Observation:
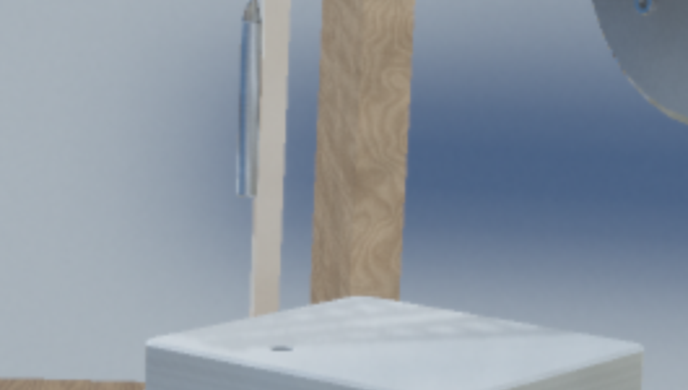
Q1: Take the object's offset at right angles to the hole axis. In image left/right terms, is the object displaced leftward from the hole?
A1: Yes
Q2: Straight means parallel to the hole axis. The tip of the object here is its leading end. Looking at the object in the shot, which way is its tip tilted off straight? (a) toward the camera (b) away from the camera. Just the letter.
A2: a
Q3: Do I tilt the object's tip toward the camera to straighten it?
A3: No.
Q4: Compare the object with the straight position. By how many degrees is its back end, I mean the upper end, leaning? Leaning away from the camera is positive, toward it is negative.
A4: +7°
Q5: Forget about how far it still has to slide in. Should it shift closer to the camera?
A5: No
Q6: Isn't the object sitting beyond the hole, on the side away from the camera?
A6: No
